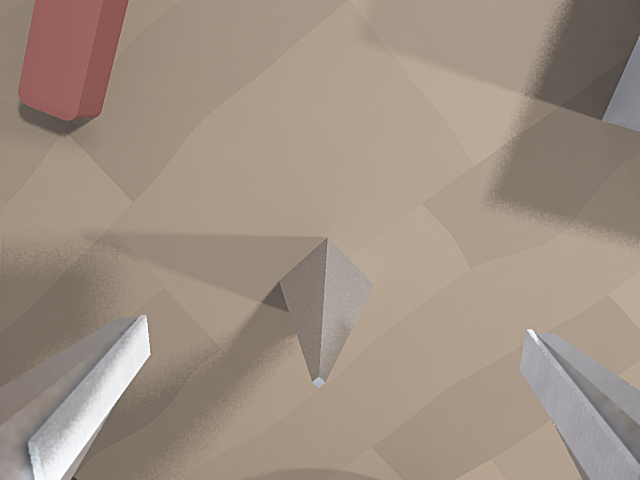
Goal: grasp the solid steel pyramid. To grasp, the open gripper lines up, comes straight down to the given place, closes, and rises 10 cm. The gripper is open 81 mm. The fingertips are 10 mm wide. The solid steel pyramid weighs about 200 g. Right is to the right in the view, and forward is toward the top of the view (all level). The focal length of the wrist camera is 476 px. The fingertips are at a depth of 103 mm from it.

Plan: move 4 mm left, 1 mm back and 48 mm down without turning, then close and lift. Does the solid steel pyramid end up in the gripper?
No.

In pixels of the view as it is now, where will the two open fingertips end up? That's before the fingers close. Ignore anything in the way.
(196, 263) and (453, 272)

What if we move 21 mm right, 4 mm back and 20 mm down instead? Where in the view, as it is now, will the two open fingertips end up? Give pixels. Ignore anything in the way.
(257, 314) and (573, 326)

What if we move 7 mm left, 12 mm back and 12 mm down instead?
(144, 351) and (468, 364)

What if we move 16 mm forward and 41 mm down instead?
(196, 216) and (477, 225)

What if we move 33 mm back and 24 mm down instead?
(193, 394) and (476, 406)
